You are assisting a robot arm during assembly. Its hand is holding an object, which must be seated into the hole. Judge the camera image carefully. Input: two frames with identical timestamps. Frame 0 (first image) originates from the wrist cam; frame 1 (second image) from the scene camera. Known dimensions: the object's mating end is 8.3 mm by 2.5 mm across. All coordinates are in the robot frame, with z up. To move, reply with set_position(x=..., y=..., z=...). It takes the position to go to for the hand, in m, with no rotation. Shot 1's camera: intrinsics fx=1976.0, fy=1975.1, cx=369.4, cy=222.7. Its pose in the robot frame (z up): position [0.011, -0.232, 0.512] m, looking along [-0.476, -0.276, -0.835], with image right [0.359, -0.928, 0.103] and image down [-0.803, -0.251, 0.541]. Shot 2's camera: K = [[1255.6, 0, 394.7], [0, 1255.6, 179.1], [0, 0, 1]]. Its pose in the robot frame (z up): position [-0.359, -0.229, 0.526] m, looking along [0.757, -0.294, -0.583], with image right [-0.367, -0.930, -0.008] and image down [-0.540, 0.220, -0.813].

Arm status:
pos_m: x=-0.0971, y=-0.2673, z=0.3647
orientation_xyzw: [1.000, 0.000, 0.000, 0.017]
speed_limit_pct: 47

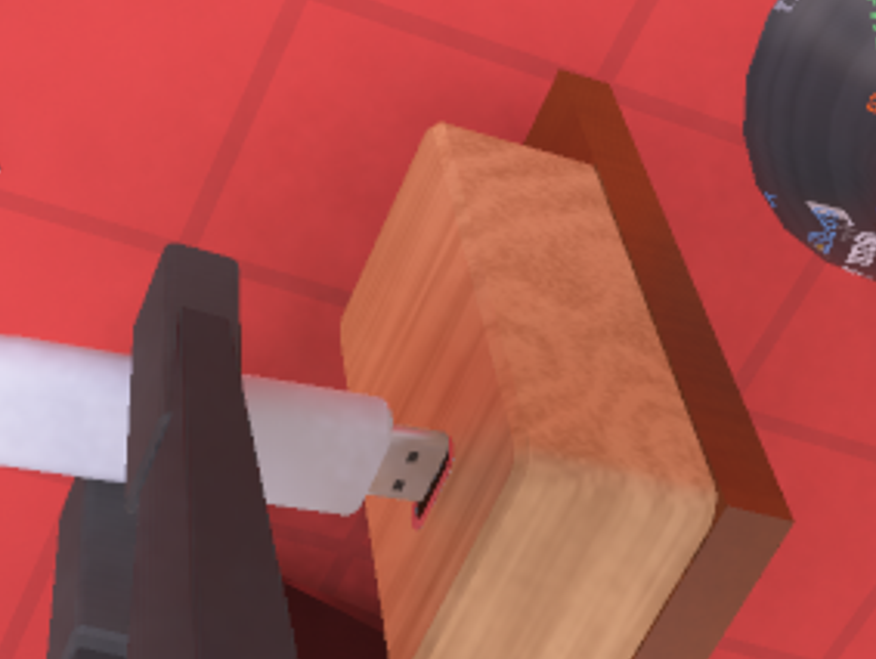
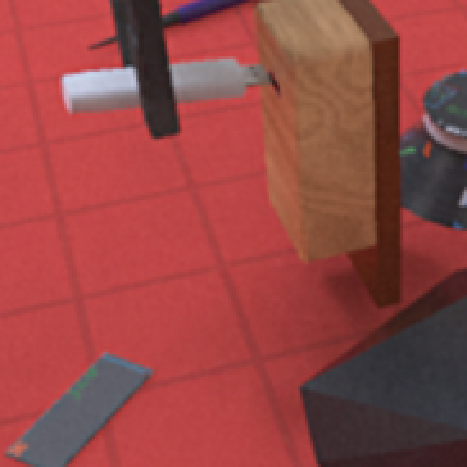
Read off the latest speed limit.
47%
